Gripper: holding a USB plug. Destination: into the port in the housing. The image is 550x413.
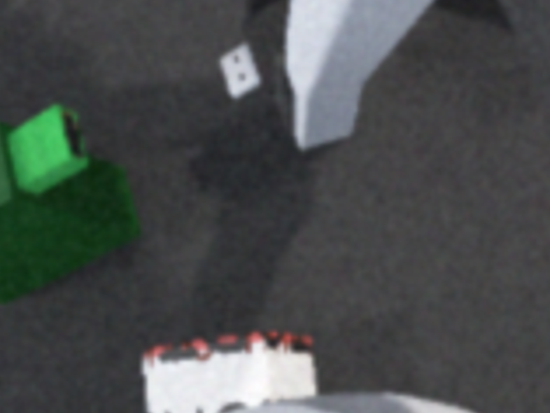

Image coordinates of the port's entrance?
(72, 134)
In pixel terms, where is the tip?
(229, 78)
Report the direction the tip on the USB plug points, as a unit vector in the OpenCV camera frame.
[-0.77, 0.48, 0.43]
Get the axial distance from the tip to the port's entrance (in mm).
28 mm
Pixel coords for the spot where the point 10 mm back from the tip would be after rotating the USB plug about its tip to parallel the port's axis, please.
(275, 51)
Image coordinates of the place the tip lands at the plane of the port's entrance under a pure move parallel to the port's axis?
(107, 148)
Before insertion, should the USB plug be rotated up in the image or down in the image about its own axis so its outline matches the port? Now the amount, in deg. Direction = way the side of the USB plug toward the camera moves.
Can't tell exactly from this view: probably between 28° up and 8° down. A closer look or another angle would help.
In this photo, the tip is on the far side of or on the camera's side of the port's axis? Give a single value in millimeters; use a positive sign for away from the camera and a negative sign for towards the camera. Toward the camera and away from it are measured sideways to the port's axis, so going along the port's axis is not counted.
+9
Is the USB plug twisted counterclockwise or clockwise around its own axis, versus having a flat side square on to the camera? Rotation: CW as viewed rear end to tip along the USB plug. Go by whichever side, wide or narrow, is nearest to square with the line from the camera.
clockwise
